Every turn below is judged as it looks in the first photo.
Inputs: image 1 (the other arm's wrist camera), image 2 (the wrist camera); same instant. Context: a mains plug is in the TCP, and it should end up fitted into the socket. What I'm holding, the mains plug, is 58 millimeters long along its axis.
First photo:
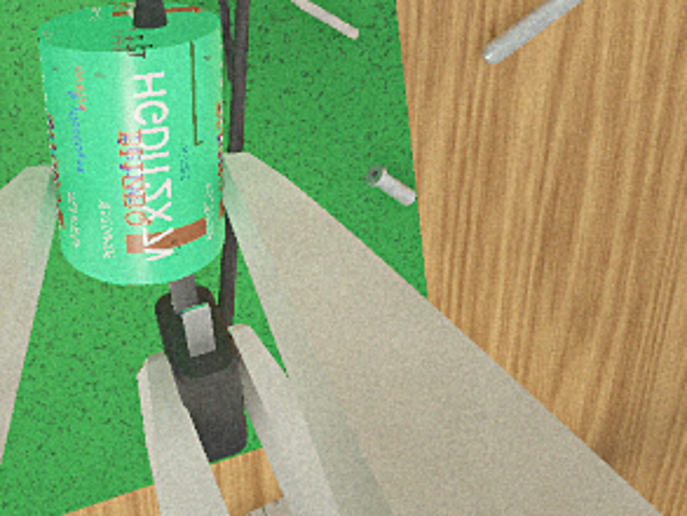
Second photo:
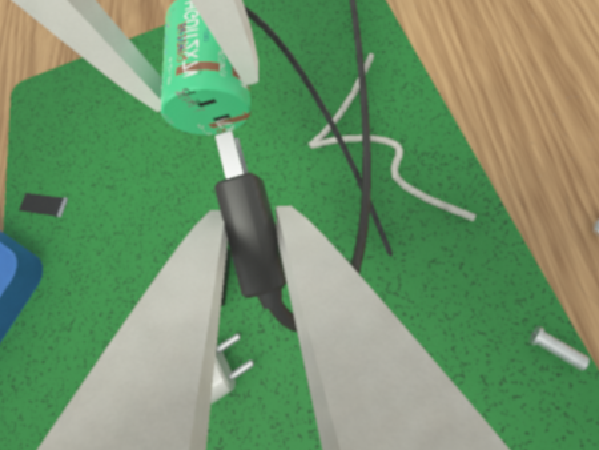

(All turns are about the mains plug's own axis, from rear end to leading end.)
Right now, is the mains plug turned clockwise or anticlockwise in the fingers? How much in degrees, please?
clockwise, 10°
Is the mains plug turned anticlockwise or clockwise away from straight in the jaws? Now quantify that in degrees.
clockwise, 10°
